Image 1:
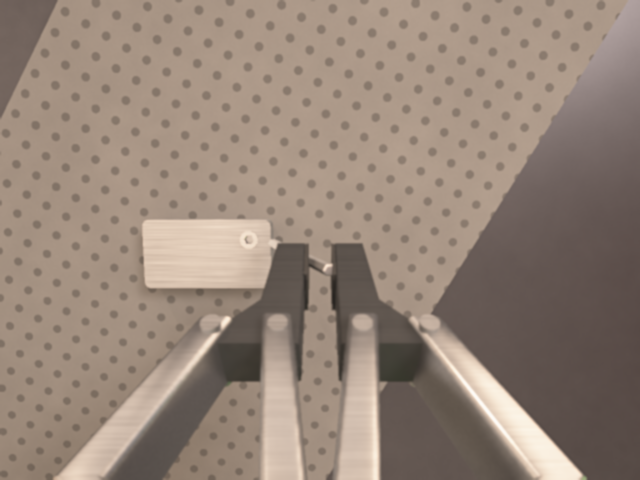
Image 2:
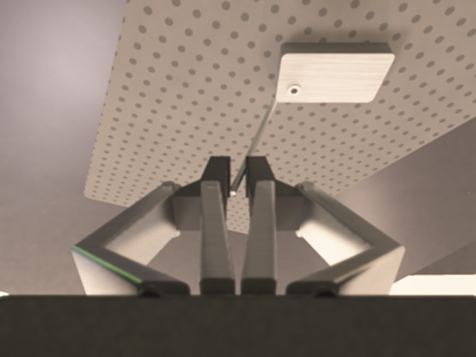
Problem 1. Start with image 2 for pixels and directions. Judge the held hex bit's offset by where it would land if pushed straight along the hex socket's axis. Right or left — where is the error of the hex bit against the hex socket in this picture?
Left
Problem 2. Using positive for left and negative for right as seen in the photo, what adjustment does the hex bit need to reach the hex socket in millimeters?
-11.8 mm
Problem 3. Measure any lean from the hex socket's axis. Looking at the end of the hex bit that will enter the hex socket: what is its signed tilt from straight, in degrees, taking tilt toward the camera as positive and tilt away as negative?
-6.2°
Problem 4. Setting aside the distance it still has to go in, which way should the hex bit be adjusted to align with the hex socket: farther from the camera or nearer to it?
Farther
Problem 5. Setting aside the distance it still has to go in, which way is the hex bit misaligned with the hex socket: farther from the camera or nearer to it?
Nearer
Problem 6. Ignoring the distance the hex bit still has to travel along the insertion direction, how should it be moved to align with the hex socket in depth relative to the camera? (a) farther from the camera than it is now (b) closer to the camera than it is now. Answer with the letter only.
a
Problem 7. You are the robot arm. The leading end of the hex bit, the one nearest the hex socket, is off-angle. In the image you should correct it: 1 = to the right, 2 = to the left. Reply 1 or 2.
2
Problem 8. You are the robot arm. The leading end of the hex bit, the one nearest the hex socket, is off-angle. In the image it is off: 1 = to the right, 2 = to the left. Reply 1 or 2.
1
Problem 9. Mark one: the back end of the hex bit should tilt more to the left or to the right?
right
